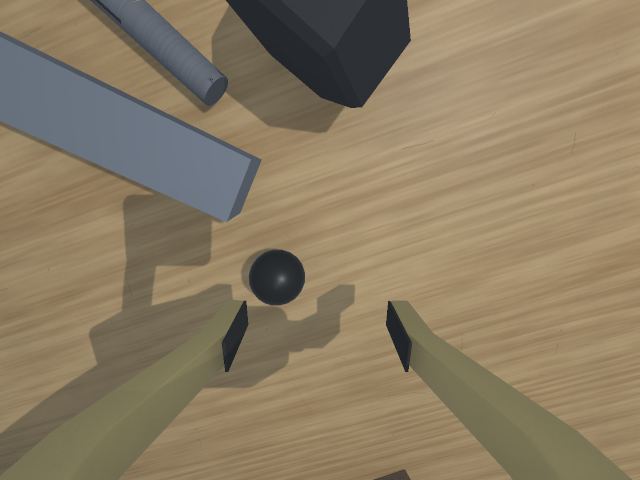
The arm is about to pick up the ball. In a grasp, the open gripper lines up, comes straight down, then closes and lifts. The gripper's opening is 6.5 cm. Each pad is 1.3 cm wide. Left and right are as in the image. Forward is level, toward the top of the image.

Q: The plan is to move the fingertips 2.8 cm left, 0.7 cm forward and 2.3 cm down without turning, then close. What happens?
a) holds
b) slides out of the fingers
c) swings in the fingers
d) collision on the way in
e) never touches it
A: a
